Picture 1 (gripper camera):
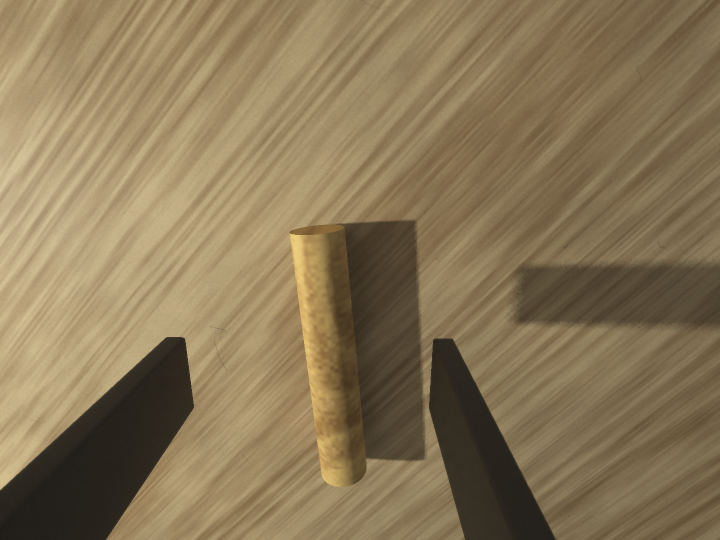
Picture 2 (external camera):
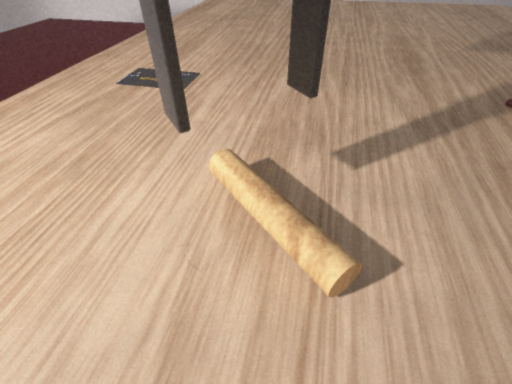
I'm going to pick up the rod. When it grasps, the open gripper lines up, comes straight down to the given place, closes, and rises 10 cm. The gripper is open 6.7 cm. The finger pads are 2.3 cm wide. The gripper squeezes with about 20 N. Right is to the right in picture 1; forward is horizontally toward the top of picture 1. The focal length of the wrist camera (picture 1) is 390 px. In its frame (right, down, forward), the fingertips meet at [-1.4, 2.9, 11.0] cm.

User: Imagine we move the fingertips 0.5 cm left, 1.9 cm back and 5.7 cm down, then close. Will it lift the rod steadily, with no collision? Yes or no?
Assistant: Yes

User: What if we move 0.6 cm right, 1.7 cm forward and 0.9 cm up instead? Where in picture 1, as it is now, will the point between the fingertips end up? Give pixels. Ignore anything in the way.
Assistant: [327, 332]
